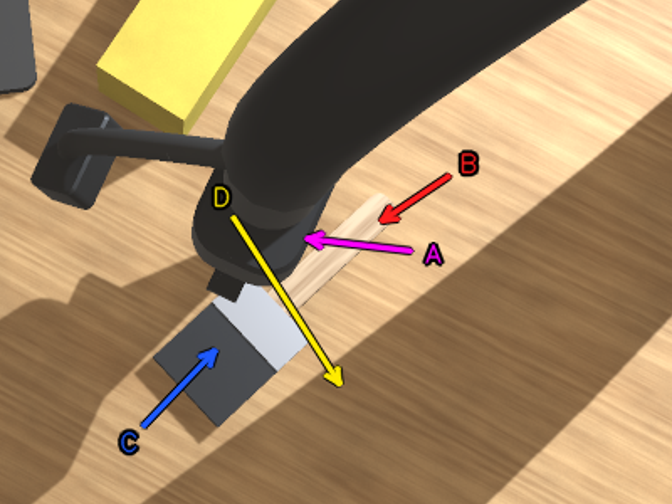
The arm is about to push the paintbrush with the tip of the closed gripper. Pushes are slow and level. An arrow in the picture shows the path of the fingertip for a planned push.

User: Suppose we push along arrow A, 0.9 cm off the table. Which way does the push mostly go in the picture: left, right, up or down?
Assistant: left

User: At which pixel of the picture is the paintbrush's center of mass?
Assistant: [267, 315]

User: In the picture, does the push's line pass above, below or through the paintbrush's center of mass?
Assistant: Above it

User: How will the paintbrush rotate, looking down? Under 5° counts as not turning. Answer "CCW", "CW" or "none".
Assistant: CCW
